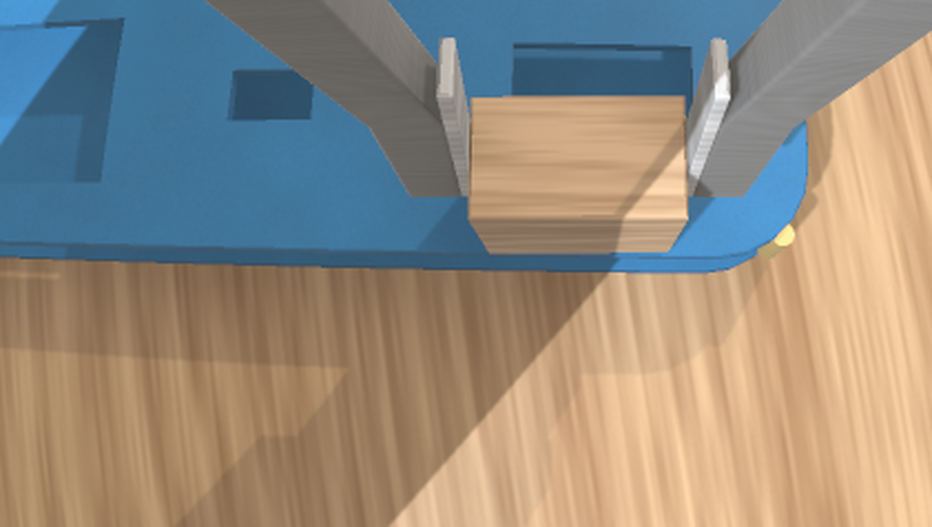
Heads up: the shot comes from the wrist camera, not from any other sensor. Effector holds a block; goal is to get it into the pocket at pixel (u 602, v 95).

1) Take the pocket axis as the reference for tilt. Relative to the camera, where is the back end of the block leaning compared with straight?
Toward the camera
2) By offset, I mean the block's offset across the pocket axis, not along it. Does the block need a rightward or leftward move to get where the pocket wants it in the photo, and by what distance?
Rightward, 2.7 mm
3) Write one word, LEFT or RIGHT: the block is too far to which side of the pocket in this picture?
LEFT
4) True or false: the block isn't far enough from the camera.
True
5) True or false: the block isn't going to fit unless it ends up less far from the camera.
False
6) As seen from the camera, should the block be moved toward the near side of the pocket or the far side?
far
